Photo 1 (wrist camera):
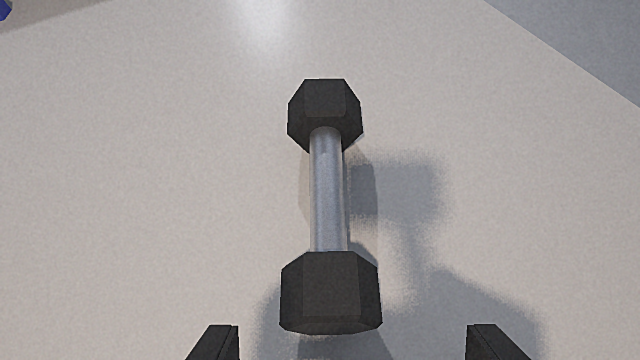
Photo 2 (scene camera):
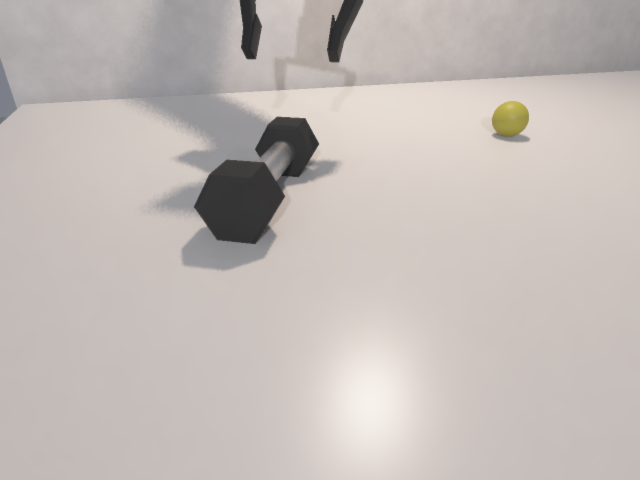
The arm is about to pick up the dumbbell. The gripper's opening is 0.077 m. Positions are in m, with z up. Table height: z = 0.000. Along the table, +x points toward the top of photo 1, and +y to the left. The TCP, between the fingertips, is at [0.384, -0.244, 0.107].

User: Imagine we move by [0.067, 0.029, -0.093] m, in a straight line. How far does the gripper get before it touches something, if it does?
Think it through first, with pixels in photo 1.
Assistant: Path of the gripper's tip: [352, 350] to [293, 252]
Height above the table: 0.107 m to 0.015 m
After 0.084 m, a finger hits the dumbbell at [371, 285].
Answer: About 0.084 m

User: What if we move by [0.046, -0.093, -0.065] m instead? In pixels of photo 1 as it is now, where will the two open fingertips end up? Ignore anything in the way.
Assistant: [437, 272] and [573, 271]

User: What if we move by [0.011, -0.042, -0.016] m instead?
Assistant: [357, 324] and [553, 323]
